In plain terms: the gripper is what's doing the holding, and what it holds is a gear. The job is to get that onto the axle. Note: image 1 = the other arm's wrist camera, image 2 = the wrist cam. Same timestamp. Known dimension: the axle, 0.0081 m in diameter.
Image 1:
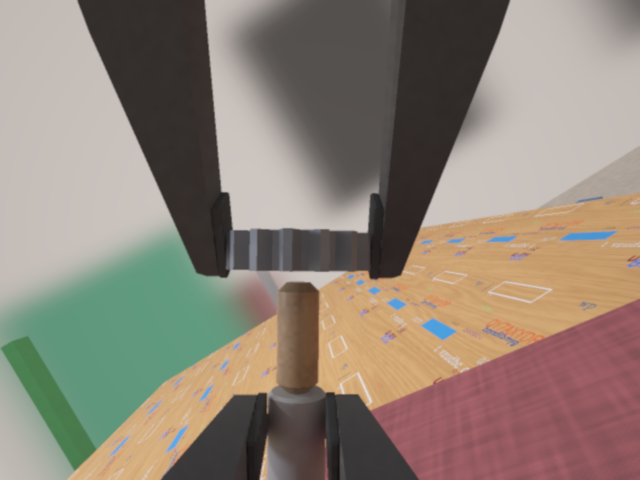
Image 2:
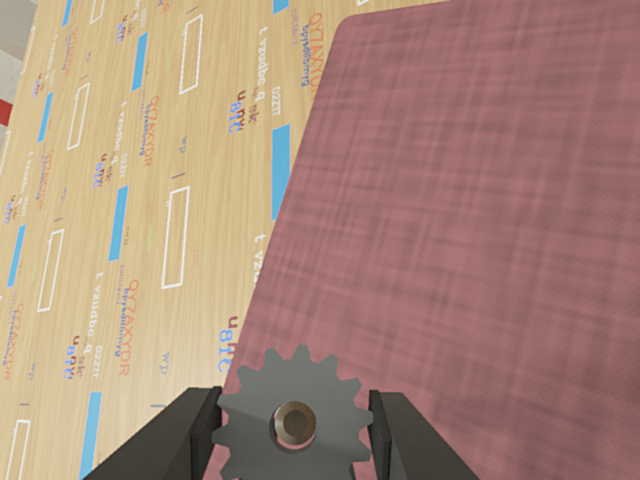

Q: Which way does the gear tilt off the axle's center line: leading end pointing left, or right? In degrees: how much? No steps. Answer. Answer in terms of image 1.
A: 0 deg
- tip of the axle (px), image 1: [298, 282]
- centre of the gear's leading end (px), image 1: [298, 269]
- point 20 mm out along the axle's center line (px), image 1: [300, 179]
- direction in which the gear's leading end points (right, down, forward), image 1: [-0.01, 1.00, -0.05]
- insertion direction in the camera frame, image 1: [-0.01, 1.00, -0.05]
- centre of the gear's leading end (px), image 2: [294, 424]
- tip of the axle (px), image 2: [295, 423]
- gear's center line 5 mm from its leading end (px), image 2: [293, 426]
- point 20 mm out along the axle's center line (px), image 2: [290, 432]
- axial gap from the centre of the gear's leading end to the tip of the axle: 2.4 mm
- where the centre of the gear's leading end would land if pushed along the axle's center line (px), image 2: [295, 423]
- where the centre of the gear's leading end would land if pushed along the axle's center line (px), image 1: [298, 282]

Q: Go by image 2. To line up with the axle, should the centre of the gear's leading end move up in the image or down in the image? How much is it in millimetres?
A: 0.0 mm
